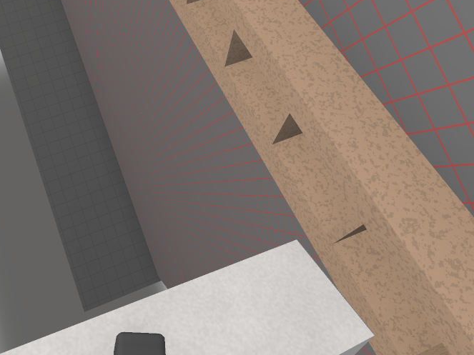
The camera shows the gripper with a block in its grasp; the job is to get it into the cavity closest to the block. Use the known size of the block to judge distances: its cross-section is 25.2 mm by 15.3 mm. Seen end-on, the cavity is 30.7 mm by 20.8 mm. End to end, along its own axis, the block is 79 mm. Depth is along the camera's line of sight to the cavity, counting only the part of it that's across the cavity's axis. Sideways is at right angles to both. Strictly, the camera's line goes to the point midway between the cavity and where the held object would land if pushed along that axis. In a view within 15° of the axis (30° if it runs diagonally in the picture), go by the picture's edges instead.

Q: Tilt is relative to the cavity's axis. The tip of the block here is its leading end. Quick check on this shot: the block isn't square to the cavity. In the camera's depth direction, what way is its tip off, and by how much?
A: Away from the camera, 15°
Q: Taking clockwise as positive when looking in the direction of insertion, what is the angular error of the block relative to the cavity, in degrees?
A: -16°
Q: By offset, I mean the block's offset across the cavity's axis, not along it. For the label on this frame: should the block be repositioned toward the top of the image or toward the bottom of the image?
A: Bottom
